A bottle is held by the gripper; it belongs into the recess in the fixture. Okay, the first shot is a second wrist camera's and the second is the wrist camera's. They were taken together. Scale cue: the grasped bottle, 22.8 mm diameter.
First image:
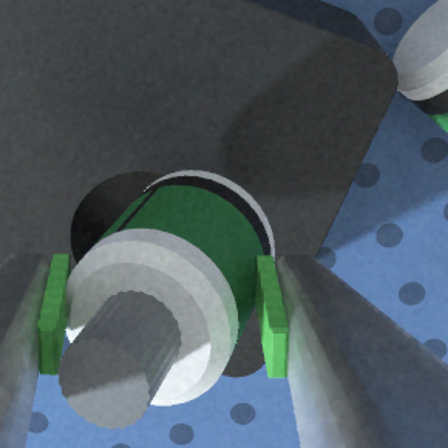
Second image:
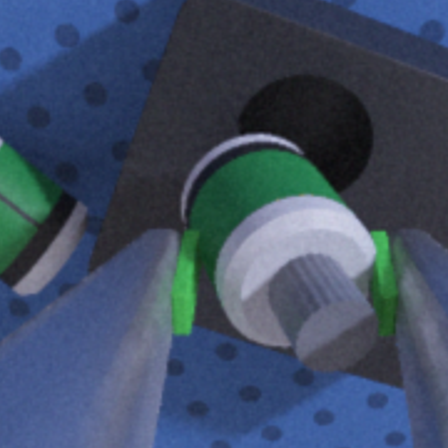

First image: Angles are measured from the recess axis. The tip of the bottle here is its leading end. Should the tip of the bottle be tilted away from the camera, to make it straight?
No
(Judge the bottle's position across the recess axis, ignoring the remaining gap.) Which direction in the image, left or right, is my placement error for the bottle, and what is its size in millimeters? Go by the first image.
Right, 9.8 mm
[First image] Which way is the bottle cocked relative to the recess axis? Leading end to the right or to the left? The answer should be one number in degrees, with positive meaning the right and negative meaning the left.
+18.5
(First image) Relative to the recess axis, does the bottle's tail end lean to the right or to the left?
left
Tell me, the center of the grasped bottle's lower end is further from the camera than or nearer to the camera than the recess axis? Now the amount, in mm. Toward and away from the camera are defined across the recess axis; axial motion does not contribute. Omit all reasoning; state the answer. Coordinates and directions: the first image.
5.3 mm nearer
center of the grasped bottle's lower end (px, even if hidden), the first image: [204, 236]
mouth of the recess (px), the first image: [142, 238]
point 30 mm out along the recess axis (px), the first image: [138, 342]
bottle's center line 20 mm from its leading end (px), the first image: [162, 296]
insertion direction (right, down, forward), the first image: [0.04, -0.26, 0.96]
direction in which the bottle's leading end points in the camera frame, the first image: [0.35, -0.22, 0.91]
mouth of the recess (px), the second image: [304, 140]
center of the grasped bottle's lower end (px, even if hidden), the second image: [246, 193]
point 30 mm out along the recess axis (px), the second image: [307, 221]
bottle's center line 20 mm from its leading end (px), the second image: [284, 253]
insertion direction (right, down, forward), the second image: [0.04, -0.26, 0.96]
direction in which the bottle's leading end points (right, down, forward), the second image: [-0.28, -0.28, 0.92]
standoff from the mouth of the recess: 9.6 mm
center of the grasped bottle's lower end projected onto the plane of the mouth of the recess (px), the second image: [248, 169]
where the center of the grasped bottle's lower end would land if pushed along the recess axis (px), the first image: [201, 208]
